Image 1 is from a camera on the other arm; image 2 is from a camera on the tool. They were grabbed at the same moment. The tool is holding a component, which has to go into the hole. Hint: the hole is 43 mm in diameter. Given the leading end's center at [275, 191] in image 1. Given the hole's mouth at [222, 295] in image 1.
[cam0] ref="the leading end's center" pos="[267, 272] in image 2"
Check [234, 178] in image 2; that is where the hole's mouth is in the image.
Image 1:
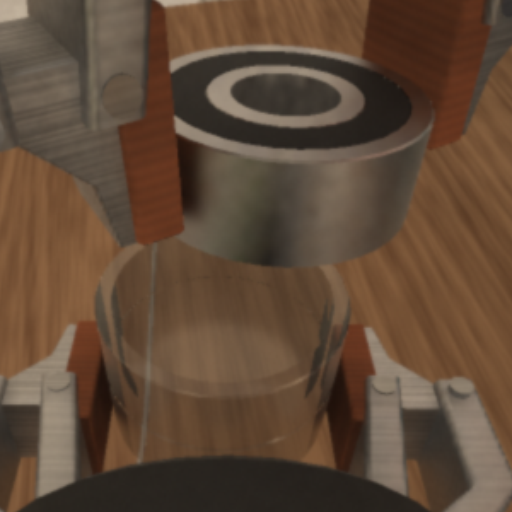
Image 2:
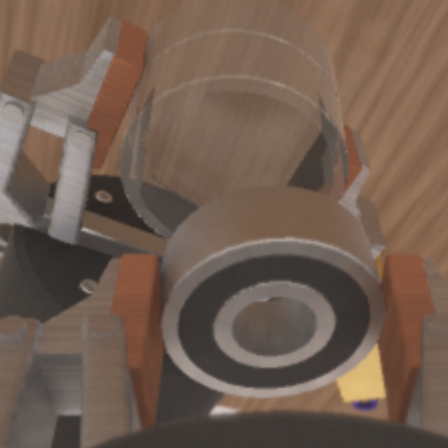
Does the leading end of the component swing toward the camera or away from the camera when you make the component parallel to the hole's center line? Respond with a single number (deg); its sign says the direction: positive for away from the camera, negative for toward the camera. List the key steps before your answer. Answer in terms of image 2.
If it were straight, the component would be seen about 47° from end-on
It's seen about 42° from end-on
Its back end leans 47 - 42 = 5° toward the camera, so its leading end points away from the camera
So: -5
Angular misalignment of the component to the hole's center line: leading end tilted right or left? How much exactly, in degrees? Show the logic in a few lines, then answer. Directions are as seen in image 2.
Leading end at [267, 272]
10 mm back along its center line: [272, 308]
If it were straight, that would be at [268, 311]
The difference has a component of 3.3 px right
At about 5.24 px/mm, that's 3.3 / 5.24 = 0.6 mm
Its back end leans asin(0.6 / 10) = 3° that way, so its leading end points left
So: Left, 3 degrees
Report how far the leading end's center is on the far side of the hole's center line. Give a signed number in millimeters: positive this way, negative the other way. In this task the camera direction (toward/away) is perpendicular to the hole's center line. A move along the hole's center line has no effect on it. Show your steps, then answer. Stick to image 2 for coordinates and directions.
Image 2: leading end at [267, 272], hole at [234, 178]
Image 1: leading end at [275, 191], hole at [222, 295]
Let g be the gap along the axis, d the offset away from image 2's camera, and s the offset to the right in image 2
s ≈ 6.6 mm
In image 2 it looks 18.5 mm out along the axis: 0.63 g + 0.77 d - 0.03 s = 18.5
In image 1 it looks 16.9 mm out along the axis: 0.72 g - 0.6 d + 0.34 s = 16.9
Solving: g = 24.1 mm, d = 4.5 mm
So: 4.5
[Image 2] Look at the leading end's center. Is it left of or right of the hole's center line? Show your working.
Leading end at [267, 272], hole at [234, 178]
Gap along the axis ≈ 24.0 mm
Pushed straight in, it lands at [264, 193]
Its miss has a component of 29.9 px right
Scale that way ≈ 4.56 px/mm
Offset = 29.9 / 4.56 = 6.6 mm
So: Right
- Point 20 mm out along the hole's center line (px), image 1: [225, 208]
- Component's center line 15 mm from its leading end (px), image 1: [285, 95]
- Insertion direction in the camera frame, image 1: [-0.02, 0.62, 0.78]
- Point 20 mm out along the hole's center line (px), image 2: [234, 243]
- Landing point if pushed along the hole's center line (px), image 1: [263, 298]
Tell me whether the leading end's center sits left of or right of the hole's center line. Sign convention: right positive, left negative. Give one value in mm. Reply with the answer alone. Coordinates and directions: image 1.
7.9
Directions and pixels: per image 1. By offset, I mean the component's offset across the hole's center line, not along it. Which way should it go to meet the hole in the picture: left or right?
Left
